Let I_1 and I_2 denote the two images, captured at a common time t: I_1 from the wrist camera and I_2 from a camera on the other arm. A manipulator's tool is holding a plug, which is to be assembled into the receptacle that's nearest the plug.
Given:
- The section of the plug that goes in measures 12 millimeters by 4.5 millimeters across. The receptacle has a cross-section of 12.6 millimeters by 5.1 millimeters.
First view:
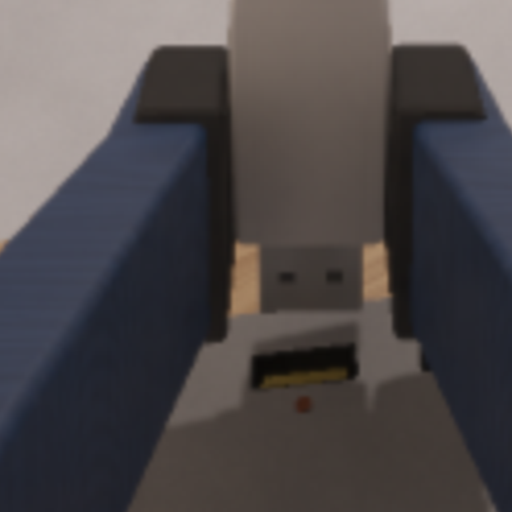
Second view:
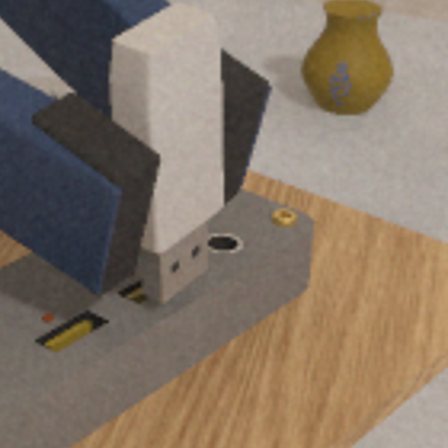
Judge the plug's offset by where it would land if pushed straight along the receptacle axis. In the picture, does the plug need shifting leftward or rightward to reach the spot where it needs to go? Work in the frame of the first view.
It needs shifting leftward.
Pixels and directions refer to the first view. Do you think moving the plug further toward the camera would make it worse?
No
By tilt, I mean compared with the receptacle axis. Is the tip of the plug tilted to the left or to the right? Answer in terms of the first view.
The tip is tilted to the left.
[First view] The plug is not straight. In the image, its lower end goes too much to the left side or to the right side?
left
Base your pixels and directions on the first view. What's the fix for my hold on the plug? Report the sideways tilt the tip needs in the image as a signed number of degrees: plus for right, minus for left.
8°
